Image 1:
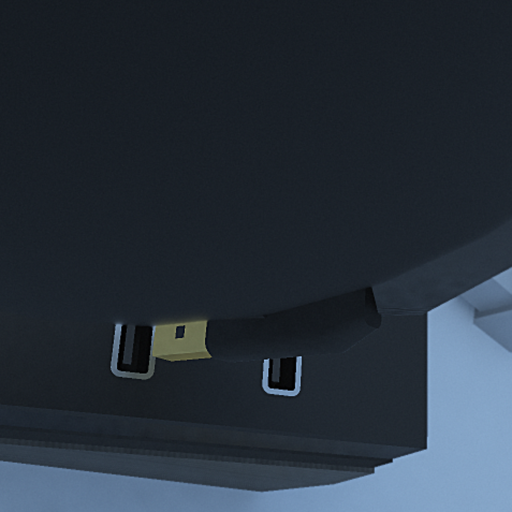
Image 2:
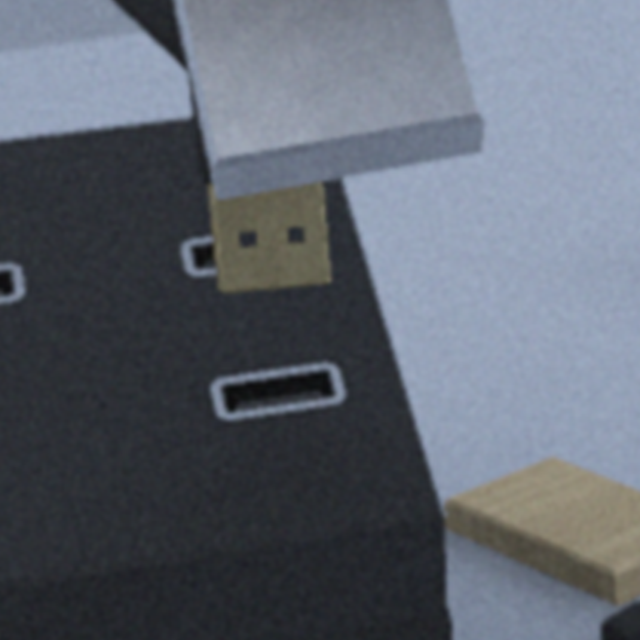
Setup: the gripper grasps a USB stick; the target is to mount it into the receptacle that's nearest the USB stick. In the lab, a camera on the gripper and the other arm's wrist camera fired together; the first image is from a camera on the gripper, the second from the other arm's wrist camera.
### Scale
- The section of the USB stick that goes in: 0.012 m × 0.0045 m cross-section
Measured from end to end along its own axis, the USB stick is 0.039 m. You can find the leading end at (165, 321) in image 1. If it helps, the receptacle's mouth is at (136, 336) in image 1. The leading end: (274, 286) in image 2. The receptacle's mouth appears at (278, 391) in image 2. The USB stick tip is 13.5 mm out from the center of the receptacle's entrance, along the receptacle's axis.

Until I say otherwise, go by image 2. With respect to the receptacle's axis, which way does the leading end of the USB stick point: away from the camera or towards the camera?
towards
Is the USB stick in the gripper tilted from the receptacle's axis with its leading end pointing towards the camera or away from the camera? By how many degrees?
towards, 33.0°
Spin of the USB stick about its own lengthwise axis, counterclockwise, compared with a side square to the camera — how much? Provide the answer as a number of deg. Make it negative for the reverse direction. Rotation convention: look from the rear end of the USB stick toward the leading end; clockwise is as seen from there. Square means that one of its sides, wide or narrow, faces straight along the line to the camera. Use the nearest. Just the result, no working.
7.1
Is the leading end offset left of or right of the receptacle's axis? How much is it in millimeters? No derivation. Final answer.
right, 0.5 mm
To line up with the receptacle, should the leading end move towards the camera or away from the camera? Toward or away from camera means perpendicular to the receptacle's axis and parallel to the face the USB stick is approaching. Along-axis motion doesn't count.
towards
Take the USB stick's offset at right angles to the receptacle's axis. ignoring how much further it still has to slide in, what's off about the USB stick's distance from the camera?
it's too far
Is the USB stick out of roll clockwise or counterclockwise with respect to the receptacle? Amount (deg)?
counterclockwise, 1.3°
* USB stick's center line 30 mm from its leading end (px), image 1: (319, 303)
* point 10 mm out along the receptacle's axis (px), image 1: (148, 320)
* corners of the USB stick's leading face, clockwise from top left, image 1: (159, 281), (179, 288), (171, 361), (150, 356)
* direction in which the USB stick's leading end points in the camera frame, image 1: [-0.85, 0.11, 0.51]
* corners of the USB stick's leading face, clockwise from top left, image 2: (217, 289), (324, 280), (330, 284), (222, 293)
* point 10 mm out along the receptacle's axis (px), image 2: (272, 324)
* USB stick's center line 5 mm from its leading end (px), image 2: (270, 241)
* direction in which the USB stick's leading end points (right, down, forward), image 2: [0.06, 0.98, 0.19]
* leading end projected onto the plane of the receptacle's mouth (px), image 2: (281, 378)
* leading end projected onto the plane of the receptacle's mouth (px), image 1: (148, 342)
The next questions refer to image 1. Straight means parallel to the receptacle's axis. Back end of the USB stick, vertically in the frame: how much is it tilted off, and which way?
3.6°, down
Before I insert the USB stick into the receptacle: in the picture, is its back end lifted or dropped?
Dropped
